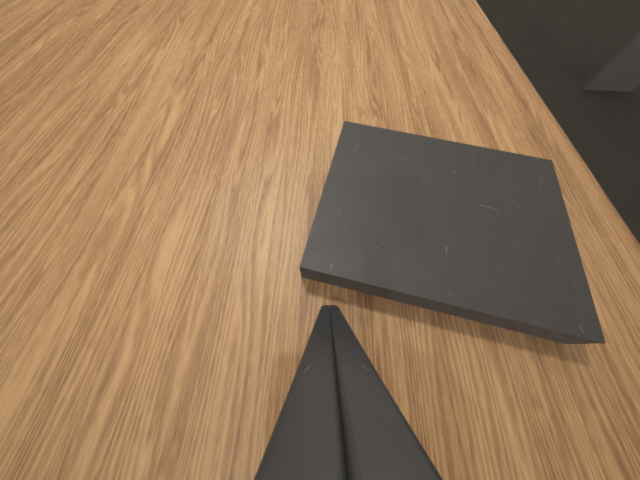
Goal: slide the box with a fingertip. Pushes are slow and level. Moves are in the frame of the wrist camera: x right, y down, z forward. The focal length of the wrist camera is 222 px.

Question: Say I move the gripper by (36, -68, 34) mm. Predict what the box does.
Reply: It slides, and turns clockwise by about 20° (seen from above).

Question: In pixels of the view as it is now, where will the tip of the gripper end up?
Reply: (373, 209)

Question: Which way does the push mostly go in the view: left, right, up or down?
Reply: up

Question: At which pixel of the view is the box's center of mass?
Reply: (436, 213)

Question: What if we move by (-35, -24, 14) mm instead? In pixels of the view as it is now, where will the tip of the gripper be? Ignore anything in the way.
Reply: (279, 267)

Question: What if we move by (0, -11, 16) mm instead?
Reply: (328, 286)
